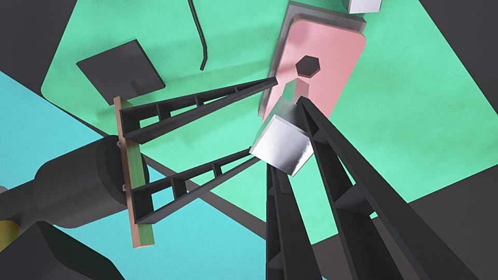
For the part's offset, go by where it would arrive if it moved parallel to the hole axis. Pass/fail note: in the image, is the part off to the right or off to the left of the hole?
Off to the left
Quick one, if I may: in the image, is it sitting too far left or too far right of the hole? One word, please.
left
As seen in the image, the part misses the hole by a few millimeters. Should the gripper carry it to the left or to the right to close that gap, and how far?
To the right, 9.9 mm
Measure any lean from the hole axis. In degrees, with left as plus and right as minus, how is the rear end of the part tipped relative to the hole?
+7°
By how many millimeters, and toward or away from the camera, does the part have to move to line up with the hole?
5.6 mm away from the camera.
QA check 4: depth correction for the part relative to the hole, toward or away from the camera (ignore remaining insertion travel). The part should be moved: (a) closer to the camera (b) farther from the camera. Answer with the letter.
b
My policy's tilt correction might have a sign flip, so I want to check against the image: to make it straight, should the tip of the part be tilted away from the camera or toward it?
The tip should be tilted toward the camera.
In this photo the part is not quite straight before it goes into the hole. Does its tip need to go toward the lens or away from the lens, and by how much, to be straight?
Toward the lens, 11°
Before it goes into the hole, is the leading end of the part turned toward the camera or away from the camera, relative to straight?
away
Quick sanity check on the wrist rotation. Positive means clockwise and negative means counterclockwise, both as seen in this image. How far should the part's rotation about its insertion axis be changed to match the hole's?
-14°
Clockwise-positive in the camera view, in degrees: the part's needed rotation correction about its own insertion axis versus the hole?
-14°
